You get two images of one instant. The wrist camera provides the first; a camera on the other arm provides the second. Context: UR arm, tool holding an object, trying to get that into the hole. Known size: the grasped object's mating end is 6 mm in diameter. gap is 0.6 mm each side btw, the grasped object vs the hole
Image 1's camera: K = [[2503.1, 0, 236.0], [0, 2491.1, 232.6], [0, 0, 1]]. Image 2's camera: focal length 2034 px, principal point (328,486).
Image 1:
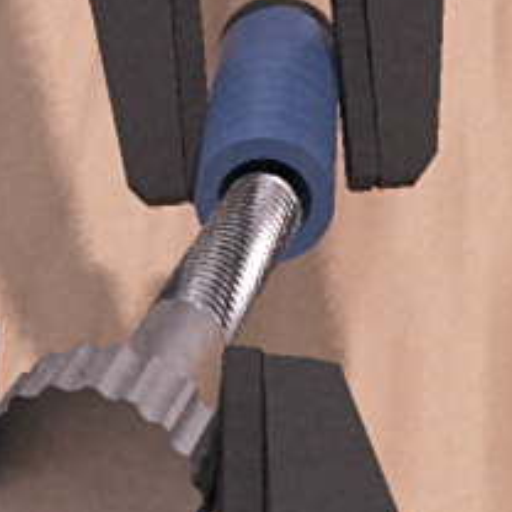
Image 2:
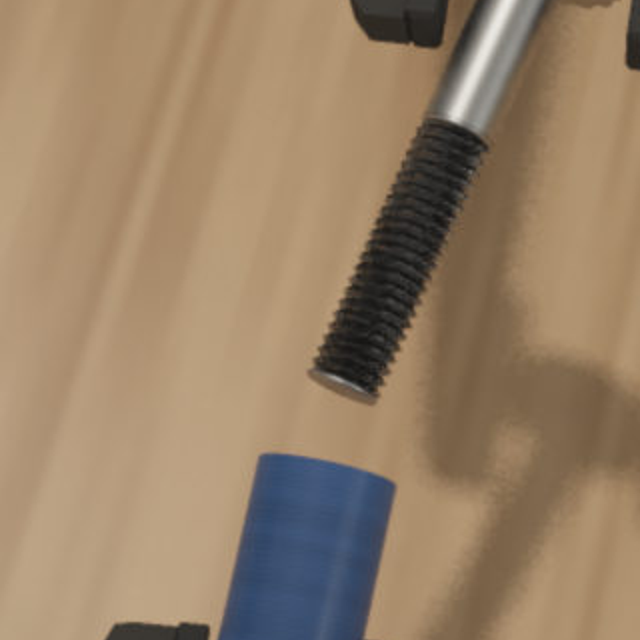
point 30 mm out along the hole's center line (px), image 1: (244,403)
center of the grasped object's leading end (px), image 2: (340,390)
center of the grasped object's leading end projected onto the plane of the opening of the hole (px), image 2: (324,466)

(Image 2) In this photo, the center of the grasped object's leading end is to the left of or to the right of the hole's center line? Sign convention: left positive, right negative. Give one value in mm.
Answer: 0.3
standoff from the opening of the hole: 5.9 mm
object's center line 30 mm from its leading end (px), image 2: (501,33)

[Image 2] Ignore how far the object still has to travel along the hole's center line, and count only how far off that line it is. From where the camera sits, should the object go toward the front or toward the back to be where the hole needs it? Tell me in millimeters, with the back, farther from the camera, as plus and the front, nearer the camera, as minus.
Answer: +2.3 mm

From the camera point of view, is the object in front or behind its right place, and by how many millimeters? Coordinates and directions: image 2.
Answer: In front, 2.3 mm
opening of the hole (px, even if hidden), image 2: (327,471)
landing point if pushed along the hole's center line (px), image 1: (267,173)
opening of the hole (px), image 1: (264,201)

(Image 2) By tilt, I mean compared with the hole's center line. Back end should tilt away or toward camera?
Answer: away

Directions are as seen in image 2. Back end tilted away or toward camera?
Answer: toward
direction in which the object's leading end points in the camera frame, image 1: [0.26, -0.41, 0.87]
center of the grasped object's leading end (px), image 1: (263,208)
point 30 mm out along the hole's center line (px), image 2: (409,96)
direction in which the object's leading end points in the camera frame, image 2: [-0.41, 0.91, -0.10]

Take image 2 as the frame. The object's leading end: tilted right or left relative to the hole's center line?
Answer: left

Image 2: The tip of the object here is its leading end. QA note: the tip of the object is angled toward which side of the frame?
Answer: Left
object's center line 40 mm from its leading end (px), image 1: (94,477)
